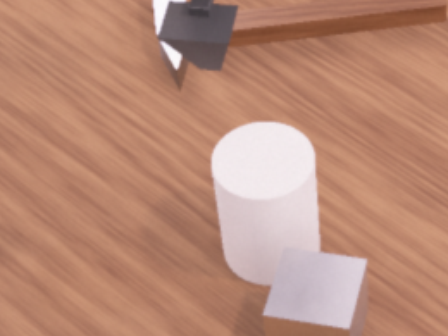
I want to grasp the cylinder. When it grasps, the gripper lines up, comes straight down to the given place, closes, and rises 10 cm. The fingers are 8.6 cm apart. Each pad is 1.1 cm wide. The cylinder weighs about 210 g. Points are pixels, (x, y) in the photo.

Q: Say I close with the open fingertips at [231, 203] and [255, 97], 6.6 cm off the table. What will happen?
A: A finger hits the cylinder on the way in.
